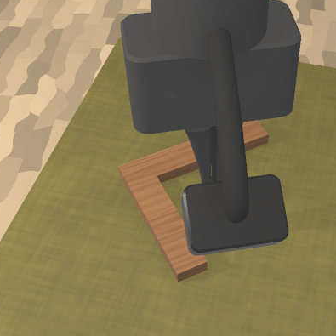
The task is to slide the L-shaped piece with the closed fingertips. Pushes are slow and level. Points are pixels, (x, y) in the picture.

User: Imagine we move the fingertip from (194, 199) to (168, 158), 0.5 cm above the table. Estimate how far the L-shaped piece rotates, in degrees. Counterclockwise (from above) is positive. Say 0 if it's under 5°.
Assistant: 0
